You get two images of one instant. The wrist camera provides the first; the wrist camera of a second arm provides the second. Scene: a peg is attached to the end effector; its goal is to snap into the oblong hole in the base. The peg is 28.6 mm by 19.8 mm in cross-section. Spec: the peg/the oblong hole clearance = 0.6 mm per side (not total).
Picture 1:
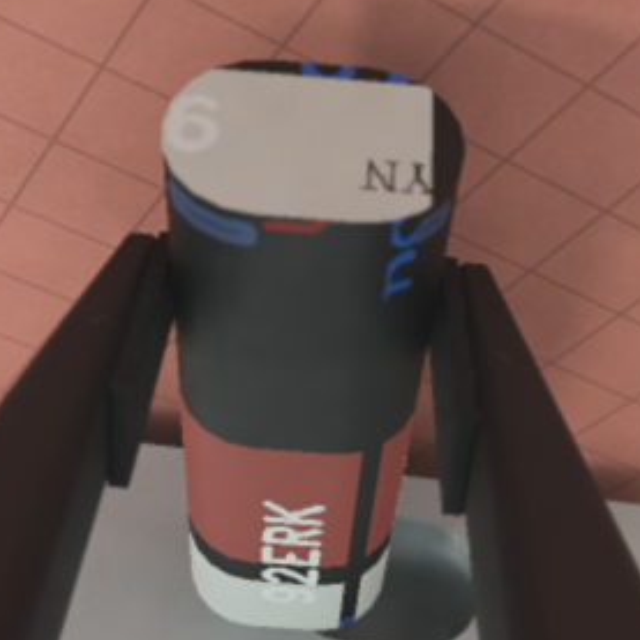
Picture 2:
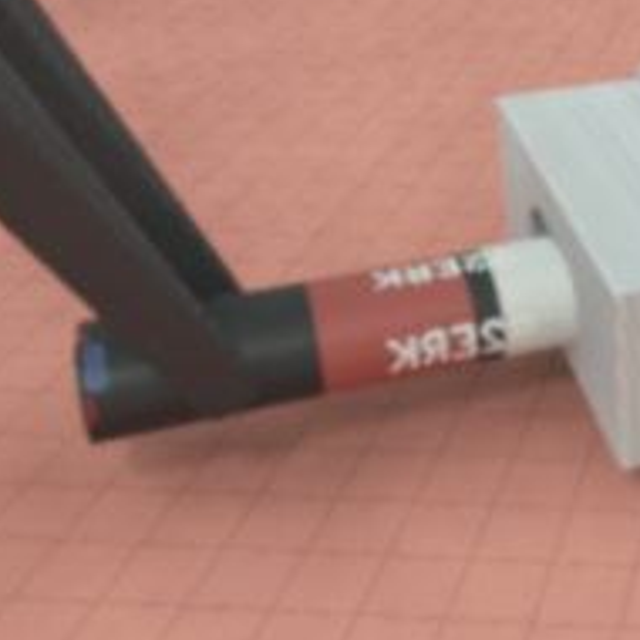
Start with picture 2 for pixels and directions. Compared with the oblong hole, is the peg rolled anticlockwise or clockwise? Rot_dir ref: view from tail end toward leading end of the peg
Anticlockwise

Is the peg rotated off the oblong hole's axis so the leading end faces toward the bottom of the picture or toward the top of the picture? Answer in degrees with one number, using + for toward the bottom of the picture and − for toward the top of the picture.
0

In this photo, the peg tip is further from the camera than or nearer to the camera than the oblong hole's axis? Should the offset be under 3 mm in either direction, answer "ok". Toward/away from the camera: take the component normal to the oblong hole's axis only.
Nearer

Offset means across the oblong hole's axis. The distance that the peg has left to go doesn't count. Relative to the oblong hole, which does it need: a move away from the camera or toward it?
away

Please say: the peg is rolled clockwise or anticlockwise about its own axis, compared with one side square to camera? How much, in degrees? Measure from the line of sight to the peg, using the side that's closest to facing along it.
28° clockwise

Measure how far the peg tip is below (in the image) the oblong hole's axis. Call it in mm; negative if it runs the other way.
+7.3

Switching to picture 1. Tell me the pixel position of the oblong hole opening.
(382, 578)

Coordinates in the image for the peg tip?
(288, 563)

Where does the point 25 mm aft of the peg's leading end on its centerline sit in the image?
(293, 482)

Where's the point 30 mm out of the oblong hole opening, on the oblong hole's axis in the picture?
(404, 482)

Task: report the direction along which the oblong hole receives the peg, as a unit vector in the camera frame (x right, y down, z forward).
[-0.08, 0.62, 0.78]

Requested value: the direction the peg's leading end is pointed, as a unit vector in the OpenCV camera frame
[-0.07, 0.62, 0.78]

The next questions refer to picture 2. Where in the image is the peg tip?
(559, 288)

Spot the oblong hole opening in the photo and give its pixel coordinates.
(545, 258)

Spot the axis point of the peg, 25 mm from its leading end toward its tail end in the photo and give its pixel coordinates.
(444, 311)

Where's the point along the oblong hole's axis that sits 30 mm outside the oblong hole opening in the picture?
(410, 282)

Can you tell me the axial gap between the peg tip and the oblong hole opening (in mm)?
0.4

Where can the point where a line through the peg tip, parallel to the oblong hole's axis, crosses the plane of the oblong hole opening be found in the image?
(561, 288)

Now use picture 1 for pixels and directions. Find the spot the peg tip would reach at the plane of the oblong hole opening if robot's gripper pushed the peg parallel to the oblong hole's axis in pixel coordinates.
(288, 564)
